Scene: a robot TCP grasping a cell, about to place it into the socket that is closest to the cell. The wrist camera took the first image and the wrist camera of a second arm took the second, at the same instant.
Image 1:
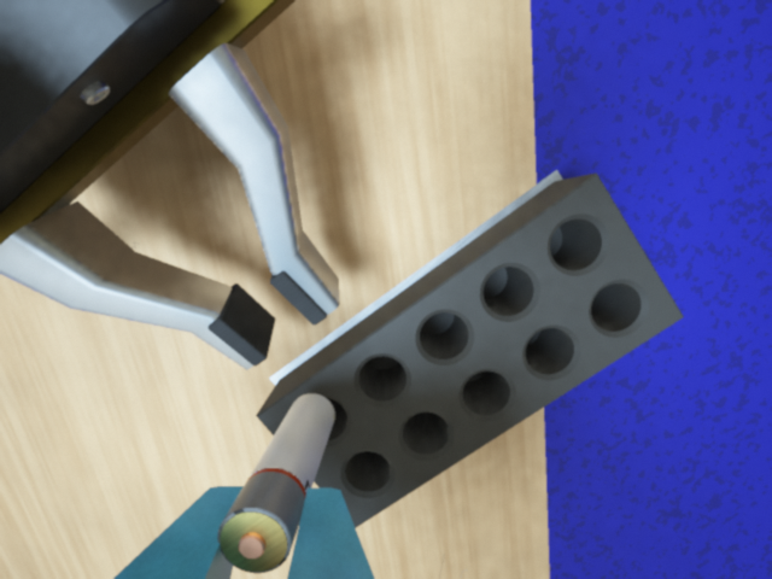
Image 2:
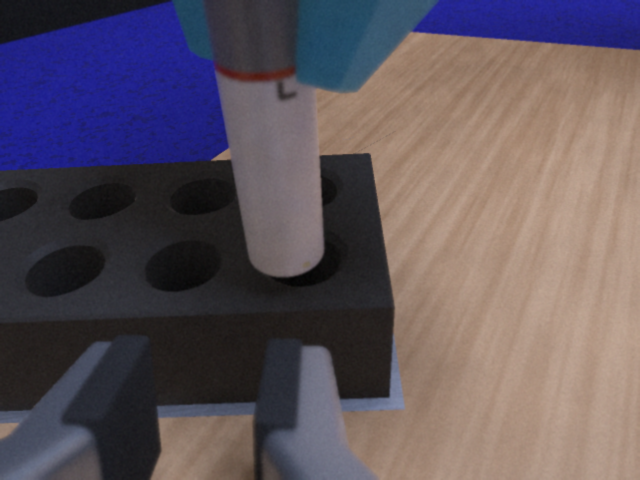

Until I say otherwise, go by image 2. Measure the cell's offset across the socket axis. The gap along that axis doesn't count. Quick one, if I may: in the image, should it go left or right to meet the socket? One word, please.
right
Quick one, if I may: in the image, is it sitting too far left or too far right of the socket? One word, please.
left
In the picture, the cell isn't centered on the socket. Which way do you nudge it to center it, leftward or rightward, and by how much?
Rightward, 3.0 mm
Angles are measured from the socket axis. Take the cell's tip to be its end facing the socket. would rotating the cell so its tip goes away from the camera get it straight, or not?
no
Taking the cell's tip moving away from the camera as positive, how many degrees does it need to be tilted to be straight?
-2.6°
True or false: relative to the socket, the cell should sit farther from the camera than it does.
True
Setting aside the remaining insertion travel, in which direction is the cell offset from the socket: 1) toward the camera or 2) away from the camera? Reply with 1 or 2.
1
